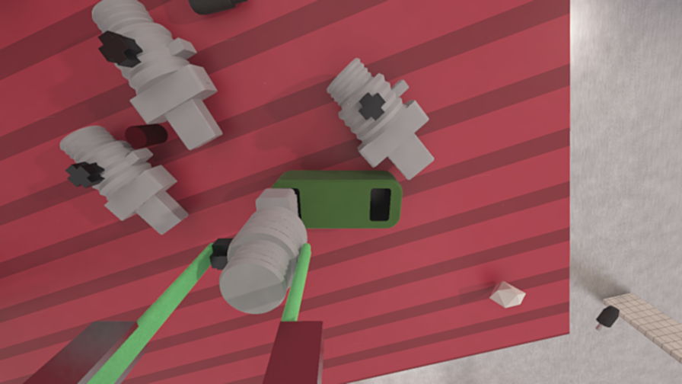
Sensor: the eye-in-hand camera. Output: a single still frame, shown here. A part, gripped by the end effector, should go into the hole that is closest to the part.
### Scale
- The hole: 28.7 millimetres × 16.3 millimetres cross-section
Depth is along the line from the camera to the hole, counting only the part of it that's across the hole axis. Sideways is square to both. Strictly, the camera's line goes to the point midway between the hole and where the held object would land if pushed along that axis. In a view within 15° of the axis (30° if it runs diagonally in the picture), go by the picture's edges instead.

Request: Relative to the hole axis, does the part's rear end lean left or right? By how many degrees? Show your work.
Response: Tip at (289, 208)
50 mm back along its center line: (274, 241)
If it were straight, that would be at (273, 241)
The difference has a component of 1.1 px right
At about 1.68 px/mm, that's 1.1 / 1.68 = 0.7 mm
Its rear end leans asin(0.7 / 50) = 1° that way, so its tip points left
Final answer: 1° right
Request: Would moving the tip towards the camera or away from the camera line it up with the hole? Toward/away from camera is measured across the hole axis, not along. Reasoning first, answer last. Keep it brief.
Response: Tip at (289, 208), hole at (290, 205)
Gap along the axis ≈ 1.7 mm
Pushed straight in, it lands at (290, 207)
Its miss has a component of 2.4 px away from the camera
Scale that way ≈ 1.13 px/mm
Offset = 2.4 / 1.13 = 2.1 mm
Final answer: towards
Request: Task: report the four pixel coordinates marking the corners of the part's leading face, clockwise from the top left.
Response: (280, 194), (296, 194), (298, 222), (283, 222)
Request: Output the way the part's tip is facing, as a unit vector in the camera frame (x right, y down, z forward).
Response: [-0.02, -0.37, 0.93]
